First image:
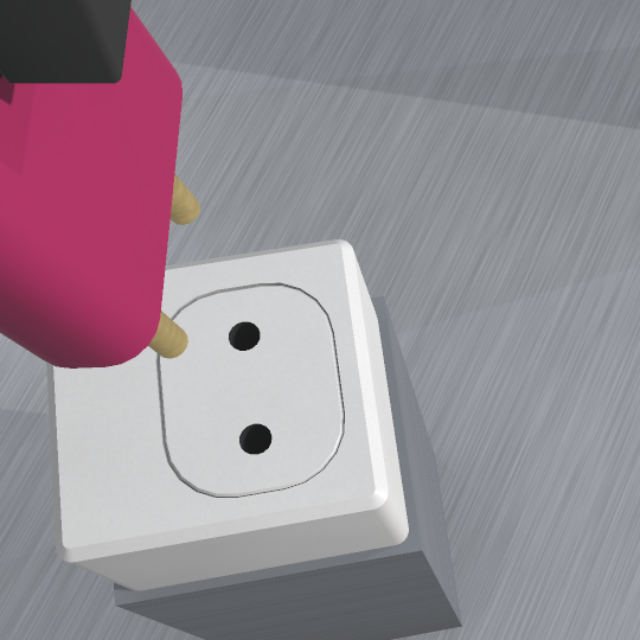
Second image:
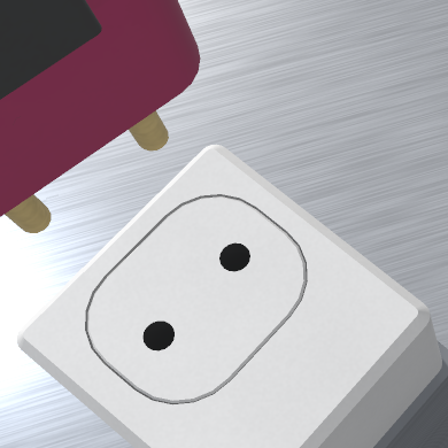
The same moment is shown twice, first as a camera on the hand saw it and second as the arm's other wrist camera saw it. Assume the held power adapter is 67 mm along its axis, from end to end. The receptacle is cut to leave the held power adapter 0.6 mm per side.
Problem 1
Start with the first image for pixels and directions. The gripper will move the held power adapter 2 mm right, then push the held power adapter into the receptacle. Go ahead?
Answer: No. That move goes the wrong way. Swing the held power adapter's rear end 6° right, pivoting on its tip. Turn it 10° counterclockwise, as seen from its rear end. Move the held power adapter 2 mm left. Then slide it straight in.
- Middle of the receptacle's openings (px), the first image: (249, 386)
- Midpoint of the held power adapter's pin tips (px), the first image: (179, 276)
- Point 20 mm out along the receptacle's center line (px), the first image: (216, 343)
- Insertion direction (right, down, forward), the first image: [-0.03, 0.30, 0.95]
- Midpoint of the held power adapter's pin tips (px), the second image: (95, 177)
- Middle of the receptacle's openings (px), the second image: (197, 296)
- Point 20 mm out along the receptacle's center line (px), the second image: (159, 253)
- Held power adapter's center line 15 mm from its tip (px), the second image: (56, 131)
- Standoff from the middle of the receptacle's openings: 44 mm
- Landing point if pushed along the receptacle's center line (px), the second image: (192, 288)
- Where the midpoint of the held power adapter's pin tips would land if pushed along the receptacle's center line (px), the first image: (260, 387)
